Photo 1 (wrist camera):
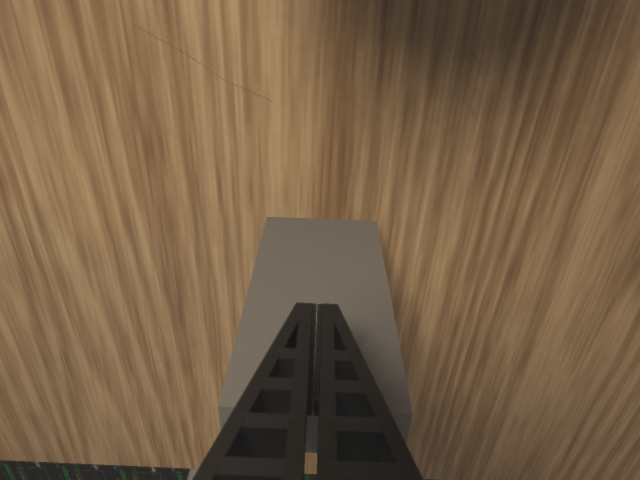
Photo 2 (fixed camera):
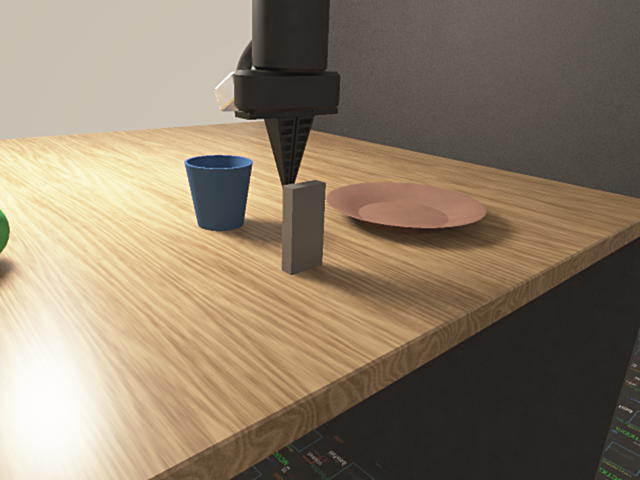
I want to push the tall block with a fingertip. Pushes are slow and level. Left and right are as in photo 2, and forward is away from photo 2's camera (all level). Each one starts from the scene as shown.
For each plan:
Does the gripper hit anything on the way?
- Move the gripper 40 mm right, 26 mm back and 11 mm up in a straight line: Yes.
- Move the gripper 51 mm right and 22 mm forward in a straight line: No.
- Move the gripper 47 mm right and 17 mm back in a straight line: Yes.
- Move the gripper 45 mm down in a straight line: No.
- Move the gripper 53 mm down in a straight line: No.
